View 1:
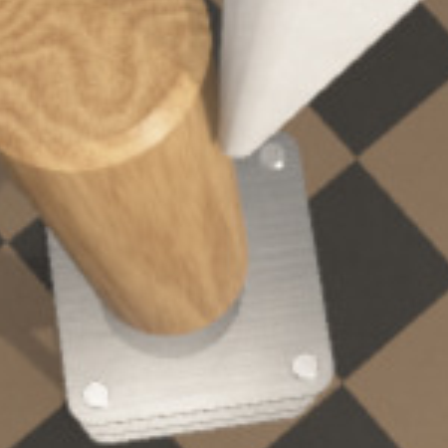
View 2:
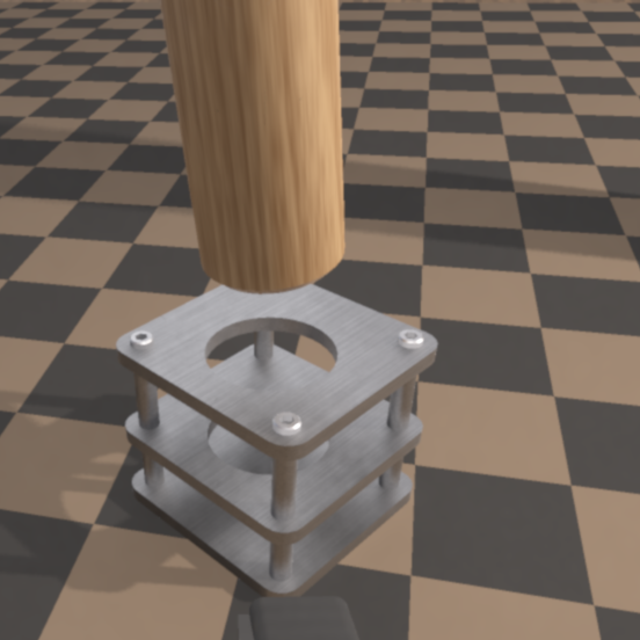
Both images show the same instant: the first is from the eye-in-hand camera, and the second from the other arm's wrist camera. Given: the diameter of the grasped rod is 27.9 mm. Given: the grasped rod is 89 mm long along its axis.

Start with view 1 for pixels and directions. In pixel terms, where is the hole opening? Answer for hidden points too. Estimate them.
(170, 286)

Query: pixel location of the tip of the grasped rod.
(169, 260)

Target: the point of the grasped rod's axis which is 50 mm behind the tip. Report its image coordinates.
(128, 163)

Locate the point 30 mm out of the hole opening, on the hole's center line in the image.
(169, 248)

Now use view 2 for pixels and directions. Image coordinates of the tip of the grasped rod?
(272, 261)

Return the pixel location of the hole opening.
(270, 351)

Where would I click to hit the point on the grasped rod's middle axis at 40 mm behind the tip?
(252, 49)

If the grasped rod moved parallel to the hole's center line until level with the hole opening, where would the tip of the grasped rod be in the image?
(270, 351)

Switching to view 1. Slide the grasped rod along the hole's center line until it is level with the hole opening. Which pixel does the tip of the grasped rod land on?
(170, 286)

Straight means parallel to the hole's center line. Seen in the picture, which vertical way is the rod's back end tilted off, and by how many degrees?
Up, 2°

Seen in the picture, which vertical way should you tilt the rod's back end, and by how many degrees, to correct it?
Down, 2°

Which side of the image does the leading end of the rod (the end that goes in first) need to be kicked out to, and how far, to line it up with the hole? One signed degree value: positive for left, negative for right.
6°

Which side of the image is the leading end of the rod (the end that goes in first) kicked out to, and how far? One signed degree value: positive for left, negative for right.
-6°

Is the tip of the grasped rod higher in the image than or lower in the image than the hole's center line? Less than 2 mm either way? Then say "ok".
ok

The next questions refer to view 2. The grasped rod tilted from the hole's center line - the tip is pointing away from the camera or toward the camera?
away
